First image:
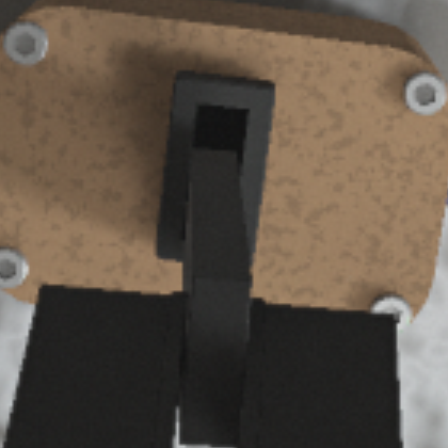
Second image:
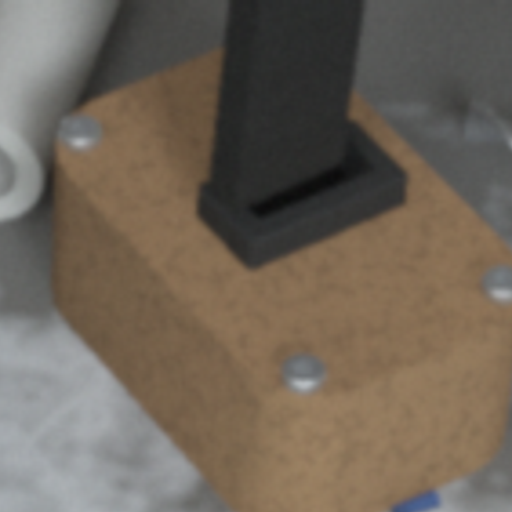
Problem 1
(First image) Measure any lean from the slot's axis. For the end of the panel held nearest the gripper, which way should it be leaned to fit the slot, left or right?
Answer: left
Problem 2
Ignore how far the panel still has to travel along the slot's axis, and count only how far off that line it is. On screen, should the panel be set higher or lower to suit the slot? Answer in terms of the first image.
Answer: higher
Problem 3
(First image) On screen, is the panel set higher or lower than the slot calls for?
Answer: lower
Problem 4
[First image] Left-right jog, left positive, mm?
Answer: -0.7 mm
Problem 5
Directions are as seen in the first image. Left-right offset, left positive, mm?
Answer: 0.7 mm
